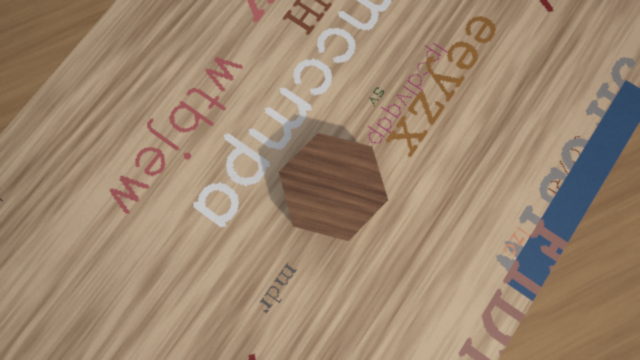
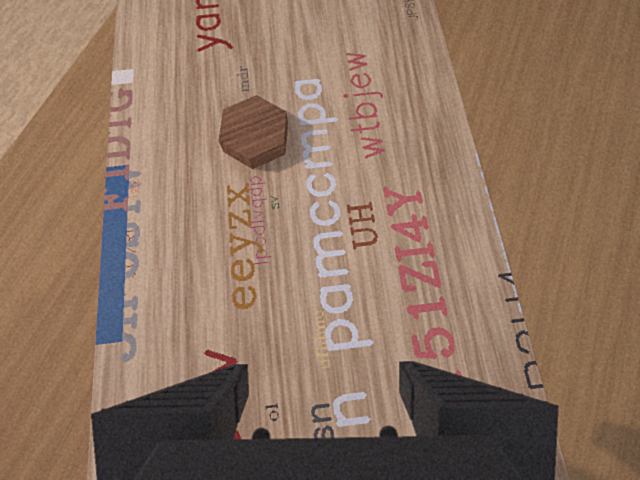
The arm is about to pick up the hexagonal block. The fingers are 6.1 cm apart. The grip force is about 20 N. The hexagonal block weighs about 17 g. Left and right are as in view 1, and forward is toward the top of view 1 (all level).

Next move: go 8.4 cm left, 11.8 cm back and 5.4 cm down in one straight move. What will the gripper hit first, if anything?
Nothing
